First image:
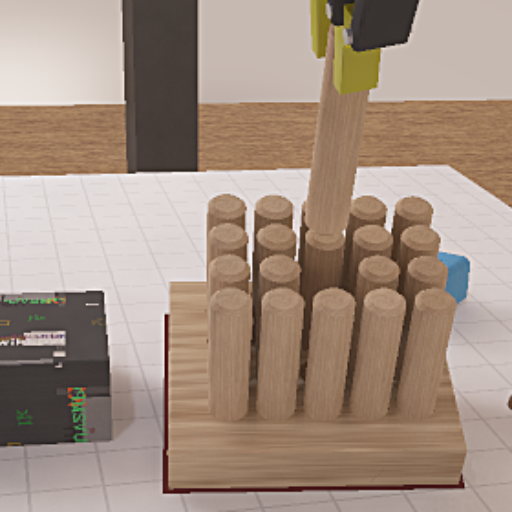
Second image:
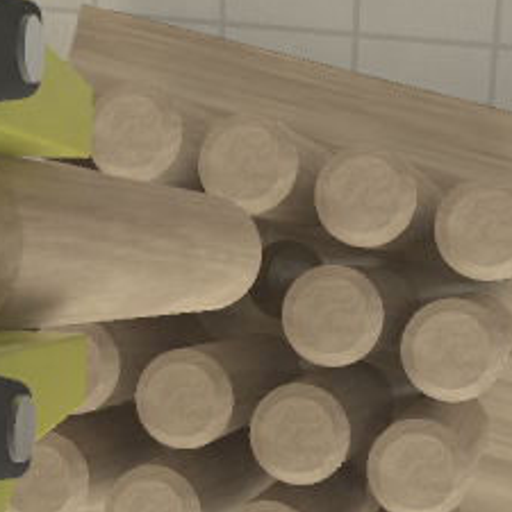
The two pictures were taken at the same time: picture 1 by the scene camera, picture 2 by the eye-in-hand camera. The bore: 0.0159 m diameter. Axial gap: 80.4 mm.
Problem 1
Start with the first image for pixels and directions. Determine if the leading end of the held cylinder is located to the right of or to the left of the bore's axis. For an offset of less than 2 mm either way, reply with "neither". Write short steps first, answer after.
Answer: Leading end at [325, 225], bore at [318, 372]
Gap along the axis ≈ 80.4 mm
Pushed straight in, it lands at [309, 382]
Its miss has a component of 7.9 px to the left
Scale that way ≈ 2.43 px/mm
Offset = 7.9 / 2.43 = 3.3 mm
Answer: left
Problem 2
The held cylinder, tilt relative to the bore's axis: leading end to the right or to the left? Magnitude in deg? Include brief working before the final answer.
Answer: Leading end at [325, 225]
50 mm back along its center line: [343, 103]
If it were straight, that would be at [337, 104]
The difference has a component of 5.5 px to the right
At about 3.06 px/mm, that's 5.5 / 3.06 = 1.8 mm
Its tail end leans asin(1.8 / 50) = 2° that way, so its leading end points to the left
Answer: left, 2°
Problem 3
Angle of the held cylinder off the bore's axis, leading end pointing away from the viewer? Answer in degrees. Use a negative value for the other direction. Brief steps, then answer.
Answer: If it were straight, the held cylinder would be seen about 52° from end-on
It's seen about 53° from end-on
Its tail end leans 53 - 52 = 1° away from the viewer, so its leading end points toward the viewer
Answer: -1
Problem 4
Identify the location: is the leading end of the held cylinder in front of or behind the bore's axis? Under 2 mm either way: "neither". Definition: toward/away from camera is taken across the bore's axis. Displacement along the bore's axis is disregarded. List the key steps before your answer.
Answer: Leading end at [325, 225], bore at [318, 372]
Gap along the axis ≈ 80.4 mm
Pushed straight in, it lands at [309, 382]
Its miss has a component of 10.5 px toward the viewer
Scale that way ≈ 1.73 px/mm
Offset = 10.5 / 1.73 = 6.1 mm
Answer: in front
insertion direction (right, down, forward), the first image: [-0.07, 0.68, 0.73]
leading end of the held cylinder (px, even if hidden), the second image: [209, 252]
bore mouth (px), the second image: [286, 280]
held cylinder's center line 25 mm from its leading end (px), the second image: [147, 249]
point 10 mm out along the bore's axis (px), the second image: [276, 280]
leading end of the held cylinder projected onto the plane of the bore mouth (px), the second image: [314, 259]
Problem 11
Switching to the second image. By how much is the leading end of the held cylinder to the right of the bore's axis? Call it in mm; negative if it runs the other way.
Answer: 5.5
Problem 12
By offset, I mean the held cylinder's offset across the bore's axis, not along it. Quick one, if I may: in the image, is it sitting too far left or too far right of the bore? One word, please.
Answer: right
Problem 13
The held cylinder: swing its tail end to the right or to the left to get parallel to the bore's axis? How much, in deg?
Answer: right, 2°
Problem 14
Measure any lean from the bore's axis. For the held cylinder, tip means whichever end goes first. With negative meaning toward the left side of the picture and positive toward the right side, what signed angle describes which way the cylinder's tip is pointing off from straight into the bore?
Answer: +2°
